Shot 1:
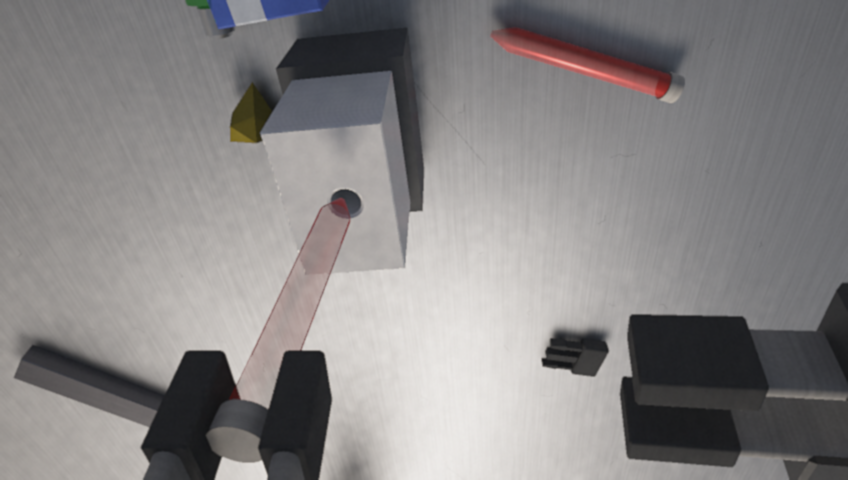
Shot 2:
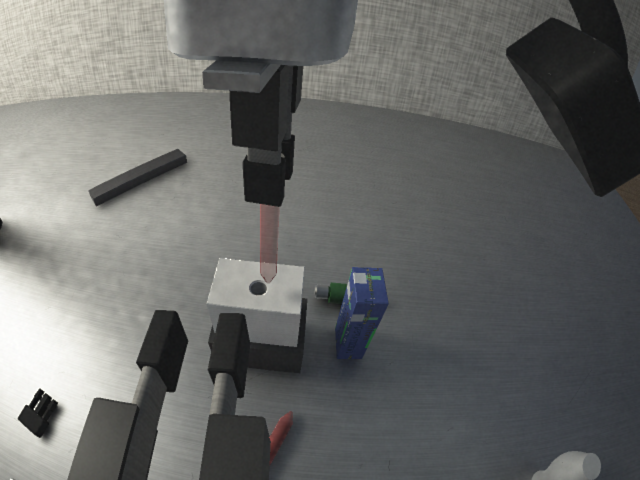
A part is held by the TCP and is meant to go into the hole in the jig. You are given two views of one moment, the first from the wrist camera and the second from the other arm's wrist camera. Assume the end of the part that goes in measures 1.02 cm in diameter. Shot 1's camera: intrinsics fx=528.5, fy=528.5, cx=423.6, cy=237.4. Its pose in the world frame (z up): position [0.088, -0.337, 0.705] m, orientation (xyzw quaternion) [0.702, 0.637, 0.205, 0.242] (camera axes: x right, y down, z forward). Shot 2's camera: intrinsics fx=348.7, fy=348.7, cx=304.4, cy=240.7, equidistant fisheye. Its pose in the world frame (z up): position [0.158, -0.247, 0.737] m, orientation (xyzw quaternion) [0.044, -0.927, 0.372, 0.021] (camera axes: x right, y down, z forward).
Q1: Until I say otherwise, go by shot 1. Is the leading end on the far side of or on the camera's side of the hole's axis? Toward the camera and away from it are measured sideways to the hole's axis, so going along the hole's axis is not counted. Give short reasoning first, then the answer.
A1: Shot 1: leading end at [341, 201], hole at [345, 203]
Shot 2: leading end at [268, 282], hole at [258, 287]
Let g be the gap along the axis, d the offset away from shot 1's camera, and s the offset to the right in shot 1
s ≈ -1.6 mm
In shot 1 it looks -0.3 mm out along the axis: 0.57 g + 0.82 d + 0.01 s = -0.3
In shot 2 it looks 6.1 mm across the axis (right is positive): -0.83 d - 0.56 s = 6.1
Solving: g = 8.5 mm, d = -6.3 mm
So: camera's side

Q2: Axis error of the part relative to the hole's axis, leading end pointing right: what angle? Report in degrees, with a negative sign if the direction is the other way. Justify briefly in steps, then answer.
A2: Leading end at [341, 201]
50 mm back along its center line: [294, 311]
If it were straight, that would be at [311, 311]
The difference has a component of 17.0 px left
At about 4.11 px/mm, that's 17.0 / 4.11 = 4.1 mm
Its tail end leans asin(4.1 / 50) = 5° that way, so its leading end points right
So: 5

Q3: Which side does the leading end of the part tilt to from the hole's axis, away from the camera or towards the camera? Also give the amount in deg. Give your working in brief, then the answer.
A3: If it were straight, the part would be seen about 34° from end-on
It's seen about 36° from end-on
Its tail end leans 36 - 34 = 2° away from the camera, so its leading end points towards the camera
So: 2 degrees towards

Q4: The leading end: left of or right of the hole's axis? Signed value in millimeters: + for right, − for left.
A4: -1.6
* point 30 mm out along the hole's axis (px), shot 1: [331, 258]
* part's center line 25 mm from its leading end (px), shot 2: [268, 253]
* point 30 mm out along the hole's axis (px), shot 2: [257, 257]
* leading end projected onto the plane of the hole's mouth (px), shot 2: [268, 290]
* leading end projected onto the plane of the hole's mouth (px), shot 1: [345, 187]
